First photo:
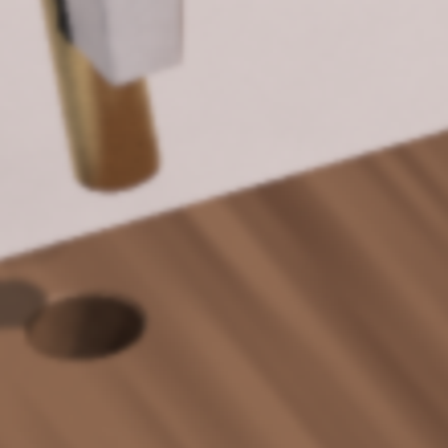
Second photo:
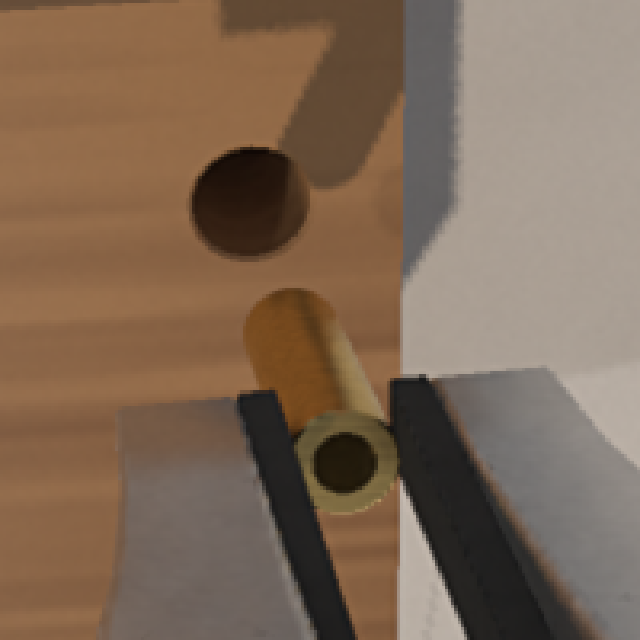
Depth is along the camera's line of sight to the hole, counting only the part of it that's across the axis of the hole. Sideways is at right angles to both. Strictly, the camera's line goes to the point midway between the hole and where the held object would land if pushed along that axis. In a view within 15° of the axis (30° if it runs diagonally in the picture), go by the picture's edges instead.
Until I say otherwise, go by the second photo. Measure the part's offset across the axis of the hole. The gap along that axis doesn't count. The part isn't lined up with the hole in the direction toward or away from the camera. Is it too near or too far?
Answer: Too far
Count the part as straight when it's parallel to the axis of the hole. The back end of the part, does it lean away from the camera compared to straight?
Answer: No
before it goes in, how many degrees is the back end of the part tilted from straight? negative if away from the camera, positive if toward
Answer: +5°
